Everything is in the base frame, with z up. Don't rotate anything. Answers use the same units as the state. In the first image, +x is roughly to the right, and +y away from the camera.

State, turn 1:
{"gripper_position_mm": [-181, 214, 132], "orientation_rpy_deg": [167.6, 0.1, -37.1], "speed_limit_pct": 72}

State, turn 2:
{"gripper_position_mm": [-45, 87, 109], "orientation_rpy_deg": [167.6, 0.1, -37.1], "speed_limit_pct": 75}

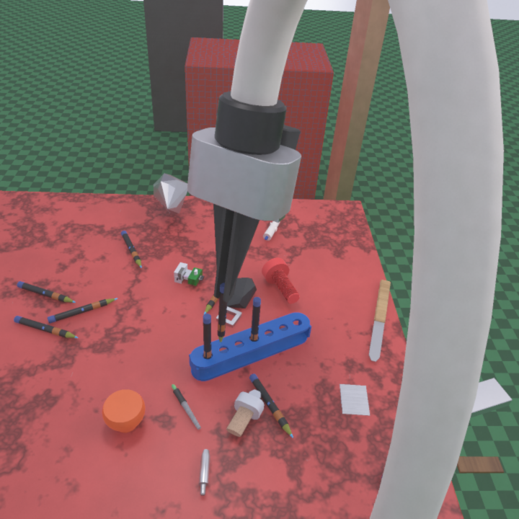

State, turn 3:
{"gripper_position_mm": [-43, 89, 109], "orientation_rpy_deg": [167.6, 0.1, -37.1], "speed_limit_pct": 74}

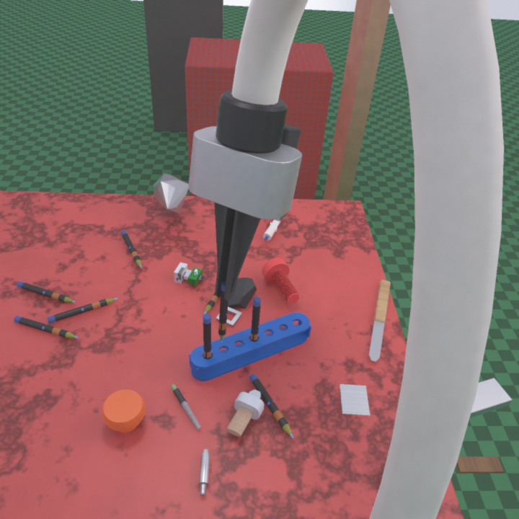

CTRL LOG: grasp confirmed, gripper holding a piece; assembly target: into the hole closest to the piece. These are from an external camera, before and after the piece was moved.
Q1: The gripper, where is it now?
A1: [-43, 89, 109]
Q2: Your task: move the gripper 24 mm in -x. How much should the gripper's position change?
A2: [-24, 0, 0]
